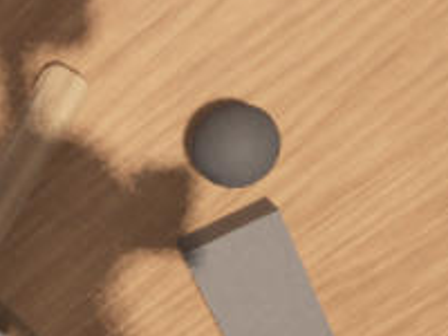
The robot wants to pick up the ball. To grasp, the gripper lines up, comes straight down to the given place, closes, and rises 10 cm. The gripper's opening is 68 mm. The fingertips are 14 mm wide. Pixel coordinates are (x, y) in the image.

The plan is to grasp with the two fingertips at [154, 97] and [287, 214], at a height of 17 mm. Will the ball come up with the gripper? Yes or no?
Yes
